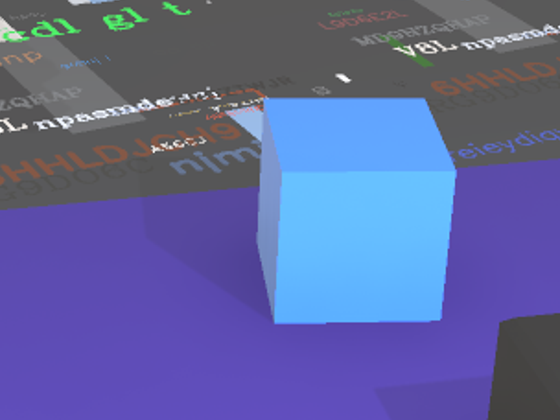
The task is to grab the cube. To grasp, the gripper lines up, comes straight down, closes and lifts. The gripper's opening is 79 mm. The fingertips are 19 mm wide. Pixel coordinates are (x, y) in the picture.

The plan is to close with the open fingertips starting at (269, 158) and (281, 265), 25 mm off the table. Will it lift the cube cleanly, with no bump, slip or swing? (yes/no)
yes
